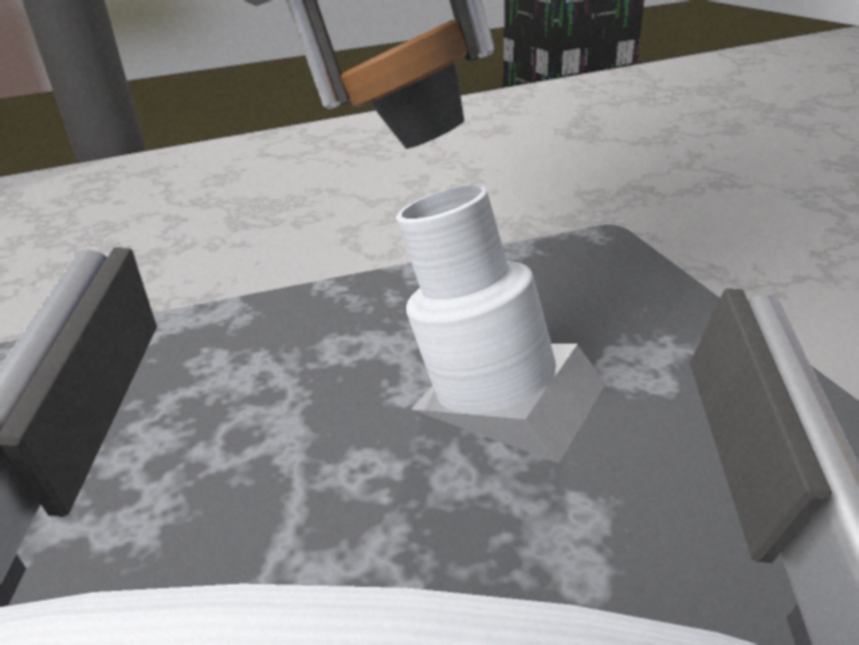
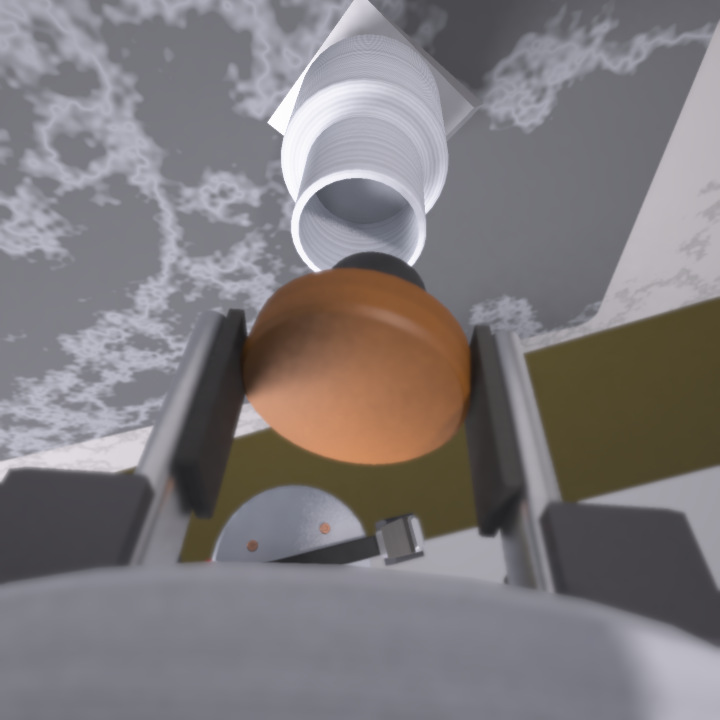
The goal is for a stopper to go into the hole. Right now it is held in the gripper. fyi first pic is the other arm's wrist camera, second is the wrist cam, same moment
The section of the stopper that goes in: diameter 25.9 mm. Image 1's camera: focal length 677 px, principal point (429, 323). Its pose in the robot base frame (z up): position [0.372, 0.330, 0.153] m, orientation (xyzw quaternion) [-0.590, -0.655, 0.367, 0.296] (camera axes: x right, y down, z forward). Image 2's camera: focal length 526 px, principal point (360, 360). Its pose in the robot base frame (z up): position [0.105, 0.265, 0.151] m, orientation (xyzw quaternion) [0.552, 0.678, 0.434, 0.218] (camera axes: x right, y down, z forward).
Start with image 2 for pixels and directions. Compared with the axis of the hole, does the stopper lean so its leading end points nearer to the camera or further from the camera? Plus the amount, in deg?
1 degree further

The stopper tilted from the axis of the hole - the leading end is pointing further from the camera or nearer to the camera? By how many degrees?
1 degree further

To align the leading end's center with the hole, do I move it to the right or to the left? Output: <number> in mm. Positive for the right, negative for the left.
-4

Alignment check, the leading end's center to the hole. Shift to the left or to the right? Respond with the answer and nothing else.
left

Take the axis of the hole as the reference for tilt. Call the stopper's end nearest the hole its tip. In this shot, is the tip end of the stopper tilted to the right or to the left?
It's tilted to the right.

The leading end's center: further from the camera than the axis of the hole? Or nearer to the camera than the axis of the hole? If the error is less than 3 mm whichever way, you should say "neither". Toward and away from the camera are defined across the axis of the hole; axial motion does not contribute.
neither

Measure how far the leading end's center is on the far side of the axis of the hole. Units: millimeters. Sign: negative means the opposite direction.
0
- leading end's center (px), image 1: (434, 134)
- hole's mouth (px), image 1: (441, 202)
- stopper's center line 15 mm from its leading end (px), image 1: (413, 85)
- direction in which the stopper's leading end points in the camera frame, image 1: [0.41, 0.83, 0.37]
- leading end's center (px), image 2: (375, 295)
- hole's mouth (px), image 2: (358, 234)
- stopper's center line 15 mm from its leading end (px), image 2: (362, 349)
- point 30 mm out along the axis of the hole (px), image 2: (350, 329)
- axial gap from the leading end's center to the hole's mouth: 20 mm
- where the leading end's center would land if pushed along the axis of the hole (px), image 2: (377, 236)
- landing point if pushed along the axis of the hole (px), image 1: (453, 198)

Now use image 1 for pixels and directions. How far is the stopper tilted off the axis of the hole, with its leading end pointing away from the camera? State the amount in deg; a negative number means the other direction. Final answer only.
-1
